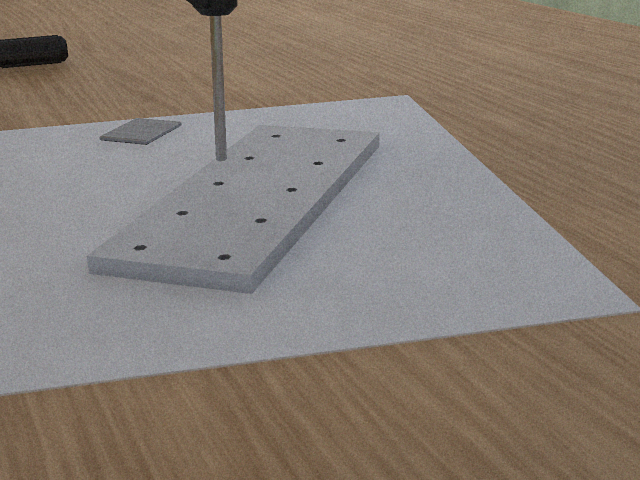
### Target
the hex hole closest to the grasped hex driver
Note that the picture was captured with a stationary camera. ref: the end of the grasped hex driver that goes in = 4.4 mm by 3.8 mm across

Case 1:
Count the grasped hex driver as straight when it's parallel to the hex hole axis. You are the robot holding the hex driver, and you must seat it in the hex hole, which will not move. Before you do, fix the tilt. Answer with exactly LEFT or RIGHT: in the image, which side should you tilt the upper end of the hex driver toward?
LEFT
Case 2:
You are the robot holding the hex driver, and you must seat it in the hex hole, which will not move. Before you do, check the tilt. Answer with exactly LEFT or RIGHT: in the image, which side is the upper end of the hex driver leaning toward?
RIGHT
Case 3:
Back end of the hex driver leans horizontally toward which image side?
Right
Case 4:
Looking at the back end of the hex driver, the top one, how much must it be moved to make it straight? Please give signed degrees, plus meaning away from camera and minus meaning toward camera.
-3°
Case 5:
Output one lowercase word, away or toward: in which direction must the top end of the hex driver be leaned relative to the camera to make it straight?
toward
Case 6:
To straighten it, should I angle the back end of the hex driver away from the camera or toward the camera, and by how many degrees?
Toward the camera, 3 degrees
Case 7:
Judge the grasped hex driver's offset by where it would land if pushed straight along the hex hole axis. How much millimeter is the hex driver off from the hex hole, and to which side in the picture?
2.0 mm to the right
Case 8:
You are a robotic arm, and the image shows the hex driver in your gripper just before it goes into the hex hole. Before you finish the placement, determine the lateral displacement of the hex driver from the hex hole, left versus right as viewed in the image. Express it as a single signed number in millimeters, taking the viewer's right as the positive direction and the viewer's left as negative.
+2.0 mm
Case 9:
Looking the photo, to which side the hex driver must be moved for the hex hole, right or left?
Left
